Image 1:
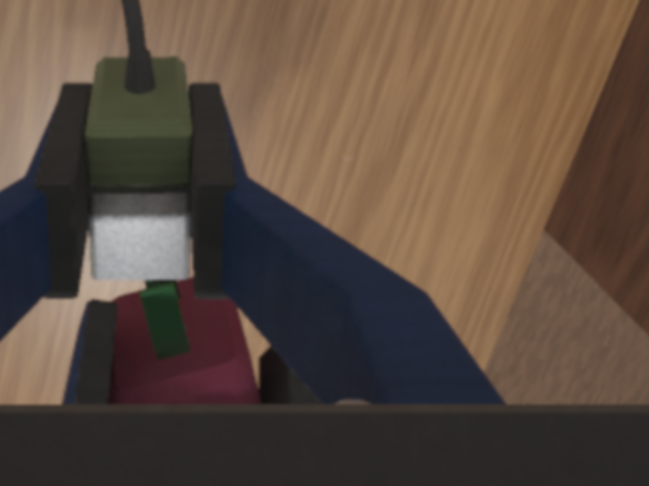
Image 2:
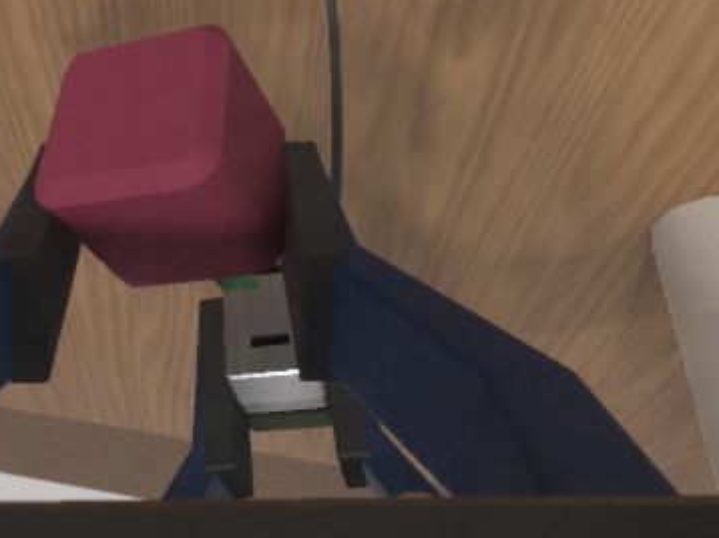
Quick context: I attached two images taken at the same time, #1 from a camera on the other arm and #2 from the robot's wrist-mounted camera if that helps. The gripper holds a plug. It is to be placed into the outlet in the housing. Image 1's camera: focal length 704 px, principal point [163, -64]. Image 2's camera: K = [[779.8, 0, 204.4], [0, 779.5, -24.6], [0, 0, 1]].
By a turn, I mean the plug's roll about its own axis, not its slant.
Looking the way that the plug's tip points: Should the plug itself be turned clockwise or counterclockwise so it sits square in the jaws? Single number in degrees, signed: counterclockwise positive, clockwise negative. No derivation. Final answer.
+6
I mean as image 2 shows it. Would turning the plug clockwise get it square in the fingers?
no
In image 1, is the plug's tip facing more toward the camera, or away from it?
toward
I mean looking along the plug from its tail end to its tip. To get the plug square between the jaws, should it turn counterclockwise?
yes
